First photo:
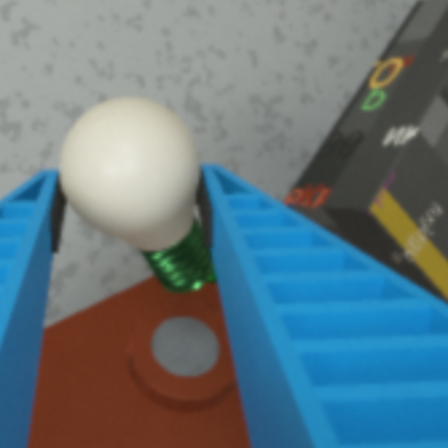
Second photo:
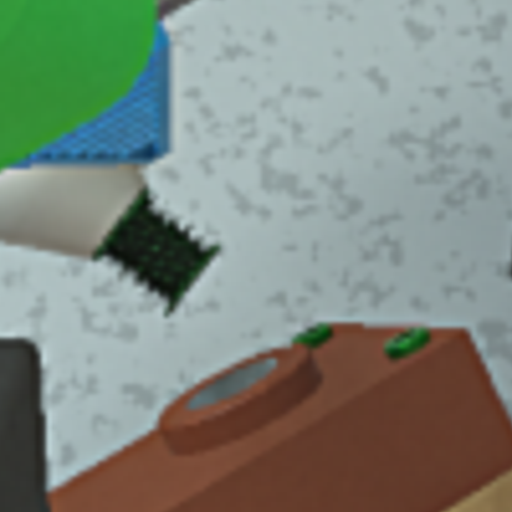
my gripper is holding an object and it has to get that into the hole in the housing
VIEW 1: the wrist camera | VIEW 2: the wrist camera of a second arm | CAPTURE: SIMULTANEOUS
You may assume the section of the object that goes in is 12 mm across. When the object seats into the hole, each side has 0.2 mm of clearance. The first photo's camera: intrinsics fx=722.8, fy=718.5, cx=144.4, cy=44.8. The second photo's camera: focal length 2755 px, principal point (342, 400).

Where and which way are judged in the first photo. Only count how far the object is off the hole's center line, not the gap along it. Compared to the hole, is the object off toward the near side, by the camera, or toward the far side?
Toward the far side, 7.5 mm.

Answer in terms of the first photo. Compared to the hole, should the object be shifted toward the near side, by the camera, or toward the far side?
Toward the near side, 7.5 mm.

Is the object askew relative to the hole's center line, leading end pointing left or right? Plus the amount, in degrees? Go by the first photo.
Right, 27.5°

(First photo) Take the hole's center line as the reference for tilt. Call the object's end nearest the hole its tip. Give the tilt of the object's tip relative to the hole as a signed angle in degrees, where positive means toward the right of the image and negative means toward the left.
+27.5°
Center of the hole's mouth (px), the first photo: (185, 345)
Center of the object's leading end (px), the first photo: (187, 268)
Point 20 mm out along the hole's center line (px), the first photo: (196, 272)
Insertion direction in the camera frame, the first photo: [-0.07, 0.84, 0.53]
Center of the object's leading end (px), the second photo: (195, 281)
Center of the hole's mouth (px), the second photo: (231, 383)
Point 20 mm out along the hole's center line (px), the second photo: (158, 238)
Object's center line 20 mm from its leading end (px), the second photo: (66, 182)
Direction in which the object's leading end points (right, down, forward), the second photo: [0.79, 0.61, 0.06]
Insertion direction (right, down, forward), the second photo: [0.43, 0.87, 0.23]
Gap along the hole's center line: 11.9 mm
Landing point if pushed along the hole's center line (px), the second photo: (238, 366)
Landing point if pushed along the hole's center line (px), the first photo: (181, 310)

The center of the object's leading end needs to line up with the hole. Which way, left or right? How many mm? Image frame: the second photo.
Left, 1.7 mm

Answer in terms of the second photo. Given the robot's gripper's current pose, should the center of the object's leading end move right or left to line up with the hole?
Left

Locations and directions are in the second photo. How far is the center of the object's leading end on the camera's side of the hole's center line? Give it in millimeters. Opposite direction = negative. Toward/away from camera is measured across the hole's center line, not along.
-7.5

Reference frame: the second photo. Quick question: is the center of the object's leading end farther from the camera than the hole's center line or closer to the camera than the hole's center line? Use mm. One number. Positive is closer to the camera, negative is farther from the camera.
-7.5

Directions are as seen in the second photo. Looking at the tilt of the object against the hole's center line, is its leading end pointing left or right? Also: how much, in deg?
Right, 25.7°

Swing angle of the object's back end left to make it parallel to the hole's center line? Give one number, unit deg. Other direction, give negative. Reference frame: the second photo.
-25.7
